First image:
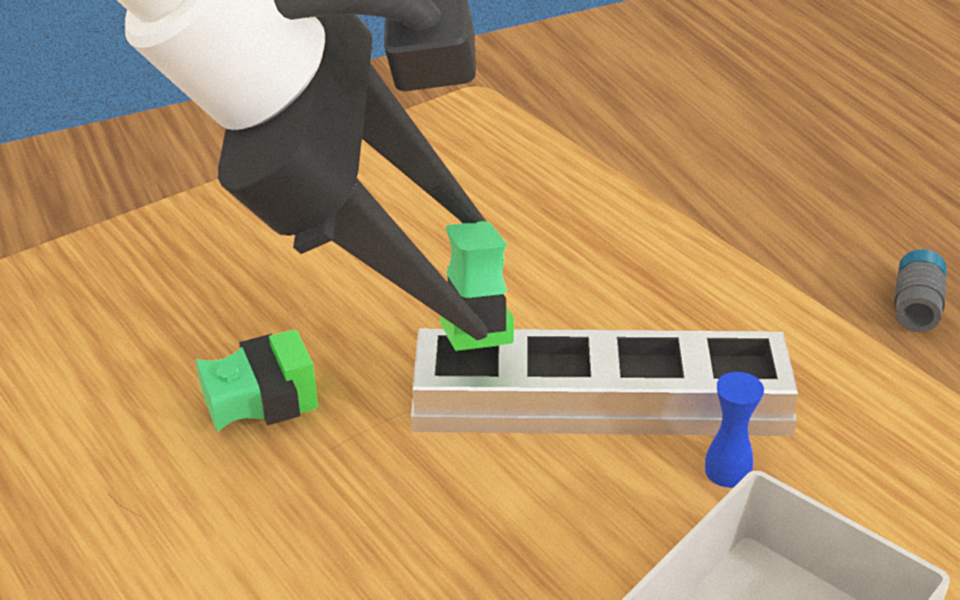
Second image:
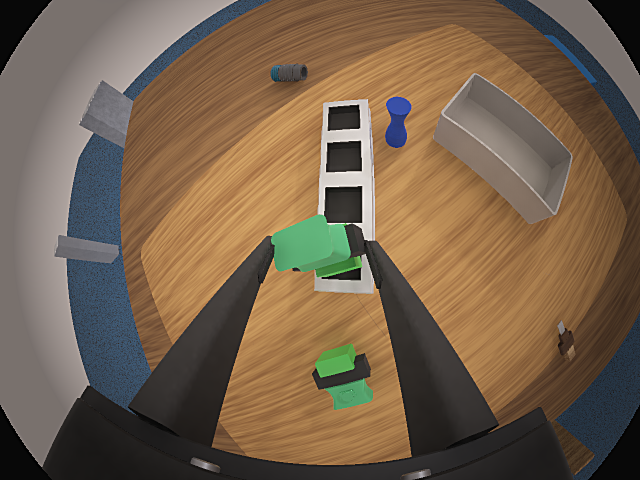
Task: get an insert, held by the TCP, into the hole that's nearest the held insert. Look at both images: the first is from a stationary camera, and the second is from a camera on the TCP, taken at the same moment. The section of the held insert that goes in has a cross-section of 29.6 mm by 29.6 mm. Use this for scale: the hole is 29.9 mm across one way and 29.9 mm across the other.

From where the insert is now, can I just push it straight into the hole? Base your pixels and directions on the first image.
No. Swing the insert's tail end 15 degrees closer to the camera, pivoting on its tip. Roll it 16 degrees clockwise, as seen from its tail end. Shift the insert 4.6 mm left and 0.6 mm farther from the camera. Then push it straight in.

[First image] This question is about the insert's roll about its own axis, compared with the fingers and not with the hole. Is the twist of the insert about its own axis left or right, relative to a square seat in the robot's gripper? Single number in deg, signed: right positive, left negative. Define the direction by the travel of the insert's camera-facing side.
17
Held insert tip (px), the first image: (476, 335)
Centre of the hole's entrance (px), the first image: (467, 355)
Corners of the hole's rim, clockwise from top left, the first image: (439, 336), (498, 336), (497, 375), (436, 375)
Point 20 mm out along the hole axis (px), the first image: (466, 324)
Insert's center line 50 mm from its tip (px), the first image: (475, 239)
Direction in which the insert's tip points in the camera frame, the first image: [0.01, 0.92, 0.39]
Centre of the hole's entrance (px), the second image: (341, 259)
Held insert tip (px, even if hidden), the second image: (339, 252)
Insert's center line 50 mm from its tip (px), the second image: (301, 244)
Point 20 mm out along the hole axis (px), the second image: (337, 258)
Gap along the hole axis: 13.3 mm
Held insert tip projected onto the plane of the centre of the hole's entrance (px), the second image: (342, 254)
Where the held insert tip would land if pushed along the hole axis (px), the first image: (476, 356)

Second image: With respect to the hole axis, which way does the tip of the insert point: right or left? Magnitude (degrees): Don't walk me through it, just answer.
Right, 15 degrees

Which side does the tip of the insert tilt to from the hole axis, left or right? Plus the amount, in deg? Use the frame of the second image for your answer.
Right, 15 degrees
